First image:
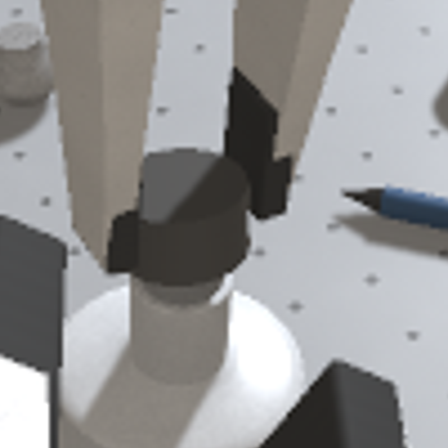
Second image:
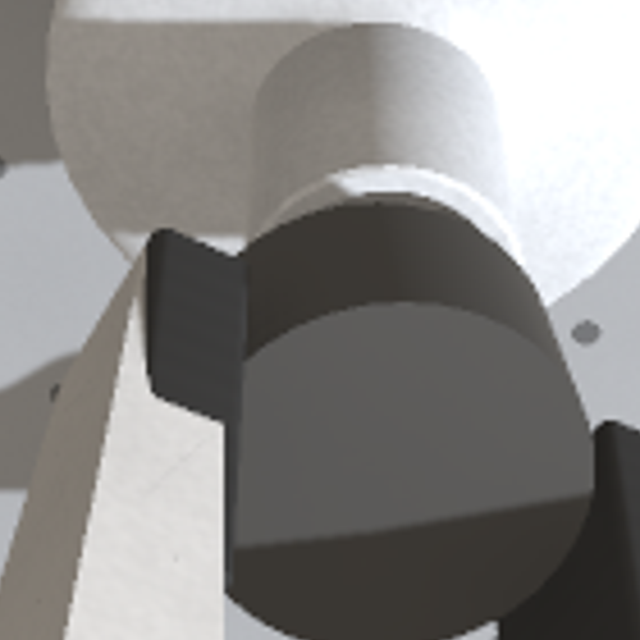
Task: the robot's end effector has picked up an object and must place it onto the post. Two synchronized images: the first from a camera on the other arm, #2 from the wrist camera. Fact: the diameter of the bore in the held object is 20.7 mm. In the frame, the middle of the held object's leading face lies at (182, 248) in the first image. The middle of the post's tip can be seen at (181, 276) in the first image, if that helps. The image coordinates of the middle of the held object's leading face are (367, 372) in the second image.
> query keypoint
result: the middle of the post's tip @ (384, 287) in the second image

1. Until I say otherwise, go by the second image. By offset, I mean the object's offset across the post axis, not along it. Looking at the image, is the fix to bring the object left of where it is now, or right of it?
The fix is to bring it right.
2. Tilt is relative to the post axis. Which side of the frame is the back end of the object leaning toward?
Right
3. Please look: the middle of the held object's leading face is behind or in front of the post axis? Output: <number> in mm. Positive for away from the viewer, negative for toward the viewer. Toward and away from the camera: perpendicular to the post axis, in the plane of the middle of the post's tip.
1
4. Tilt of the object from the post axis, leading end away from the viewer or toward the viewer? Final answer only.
Away
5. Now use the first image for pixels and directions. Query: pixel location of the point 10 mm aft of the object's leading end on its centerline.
(179, 202)
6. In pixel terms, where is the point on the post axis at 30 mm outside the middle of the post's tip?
(188, 152)
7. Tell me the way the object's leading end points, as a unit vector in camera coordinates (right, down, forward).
[0.04, 0.78, 0.62]
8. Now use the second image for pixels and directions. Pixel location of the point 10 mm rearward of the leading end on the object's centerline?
(384, 452)
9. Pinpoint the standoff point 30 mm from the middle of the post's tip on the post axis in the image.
(403, 595)
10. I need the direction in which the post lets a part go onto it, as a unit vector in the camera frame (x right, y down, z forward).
[-0.06, -0.64, 0.77]
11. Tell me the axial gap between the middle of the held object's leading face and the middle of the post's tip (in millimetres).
9 mm
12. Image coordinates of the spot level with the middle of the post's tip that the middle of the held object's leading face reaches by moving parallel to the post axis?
(364, 295)
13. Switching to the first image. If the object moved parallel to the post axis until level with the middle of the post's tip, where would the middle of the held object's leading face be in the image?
(180, 281)
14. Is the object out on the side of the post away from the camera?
No
